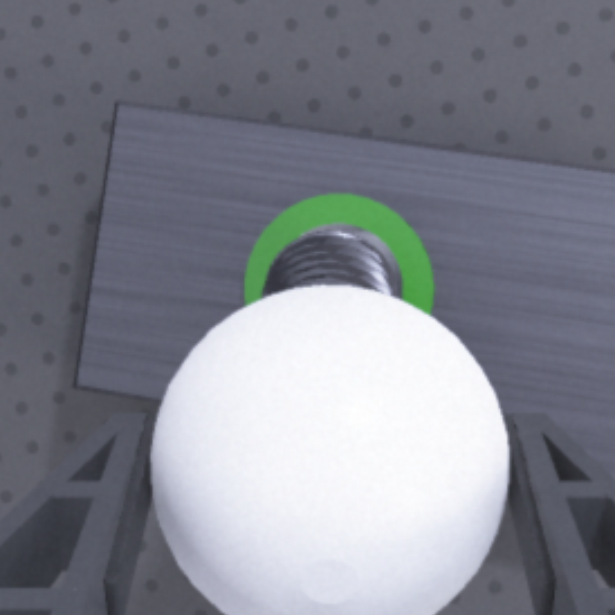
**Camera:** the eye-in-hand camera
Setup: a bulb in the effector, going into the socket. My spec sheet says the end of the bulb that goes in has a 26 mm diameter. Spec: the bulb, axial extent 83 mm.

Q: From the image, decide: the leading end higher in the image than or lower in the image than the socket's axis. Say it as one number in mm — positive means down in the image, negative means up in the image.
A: 0.0
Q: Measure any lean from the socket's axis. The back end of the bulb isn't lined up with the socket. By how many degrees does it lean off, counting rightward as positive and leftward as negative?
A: +7°
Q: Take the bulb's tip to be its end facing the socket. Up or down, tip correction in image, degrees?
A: Down 26°
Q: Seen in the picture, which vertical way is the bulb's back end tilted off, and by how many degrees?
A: Down, 26°
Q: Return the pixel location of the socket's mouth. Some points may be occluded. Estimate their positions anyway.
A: (337, 289)
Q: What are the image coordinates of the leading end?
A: (329, 288)
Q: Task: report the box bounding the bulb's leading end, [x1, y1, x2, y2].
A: [268, 232, 391, 342]
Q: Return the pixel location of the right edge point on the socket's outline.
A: (403, 289)
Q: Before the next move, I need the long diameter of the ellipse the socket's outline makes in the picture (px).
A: 131
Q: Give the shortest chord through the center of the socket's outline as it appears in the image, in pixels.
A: 129
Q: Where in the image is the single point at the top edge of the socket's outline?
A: (337, 223)
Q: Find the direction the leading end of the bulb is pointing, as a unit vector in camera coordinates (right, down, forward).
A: [0.00, -0.46, 0.89]
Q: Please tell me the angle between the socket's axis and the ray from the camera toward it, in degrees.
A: 8
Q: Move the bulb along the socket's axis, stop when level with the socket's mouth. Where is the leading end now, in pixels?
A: (338, 289)
